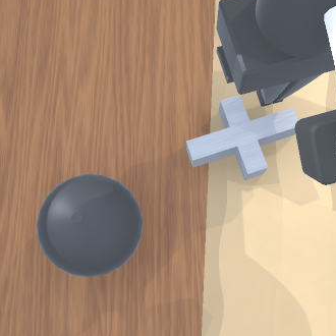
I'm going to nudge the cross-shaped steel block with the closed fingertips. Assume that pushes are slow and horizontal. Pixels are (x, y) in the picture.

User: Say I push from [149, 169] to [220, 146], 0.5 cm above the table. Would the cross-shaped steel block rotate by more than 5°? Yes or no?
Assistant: No

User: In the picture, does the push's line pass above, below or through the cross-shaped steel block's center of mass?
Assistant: Through it

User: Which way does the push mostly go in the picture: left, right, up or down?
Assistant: right
